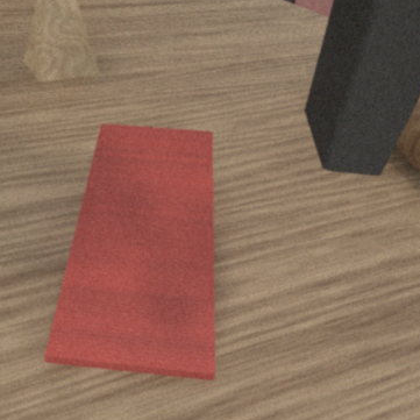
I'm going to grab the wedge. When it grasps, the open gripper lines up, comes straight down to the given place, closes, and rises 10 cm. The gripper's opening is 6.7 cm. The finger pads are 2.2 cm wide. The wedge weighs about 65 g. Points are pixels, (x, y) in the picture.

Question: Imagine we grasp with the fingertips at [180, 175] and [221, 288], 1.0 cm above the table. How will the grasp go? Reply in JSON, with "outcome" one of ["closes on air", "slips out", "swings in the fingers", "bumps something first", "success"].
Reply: {"outcome": "bumps something first"}
